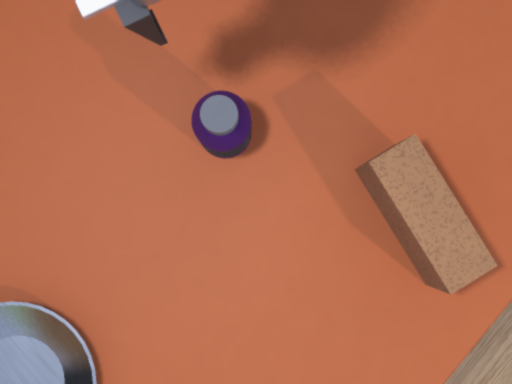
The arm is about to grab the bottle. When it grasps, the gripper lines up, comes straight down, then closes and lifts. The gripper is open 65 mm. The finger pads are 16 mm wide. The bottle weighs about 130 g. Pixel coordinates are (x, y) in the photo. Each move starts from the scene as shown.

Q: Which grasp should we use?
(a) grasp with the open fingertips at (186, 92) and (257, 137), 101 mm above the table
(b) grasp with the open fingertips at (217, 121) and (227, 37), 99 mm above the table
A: (a)

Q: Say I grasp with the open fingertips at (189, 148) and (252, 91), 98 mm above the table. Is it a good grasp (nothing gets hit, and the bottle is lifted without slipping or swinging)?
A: Yes.

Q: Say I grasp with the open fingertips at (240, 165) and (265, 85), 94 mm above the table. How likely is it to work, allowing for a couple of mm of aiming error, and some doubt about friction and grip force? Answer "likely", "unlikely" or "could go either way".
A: unlikely

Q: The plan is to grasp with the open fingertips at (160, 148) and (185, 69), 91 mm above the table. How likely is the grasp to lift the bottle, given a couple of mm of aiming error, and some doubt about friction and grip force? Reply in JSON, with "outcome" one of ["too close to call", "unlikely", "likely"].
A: {"outcome": "unlikely"}

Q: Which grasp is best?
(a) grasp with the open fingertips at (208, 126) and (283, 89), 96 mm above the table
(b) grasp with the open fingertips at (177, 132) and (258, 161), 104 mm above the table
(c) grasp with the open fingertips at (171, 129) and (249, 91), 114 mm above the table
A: (c)

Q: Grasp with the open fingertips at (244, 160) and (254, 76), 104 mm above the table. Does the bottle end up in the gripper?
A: No

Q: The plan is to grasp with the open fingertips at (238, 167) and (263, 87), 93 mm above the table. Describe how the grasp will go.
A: It slips out as the fingers close.

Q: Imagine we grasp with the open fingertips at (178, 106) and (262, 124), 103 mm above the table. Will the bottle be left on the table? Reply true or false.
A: false

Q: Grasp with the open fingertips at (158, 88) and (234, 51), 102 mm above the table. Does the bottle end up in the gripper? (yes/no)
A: no
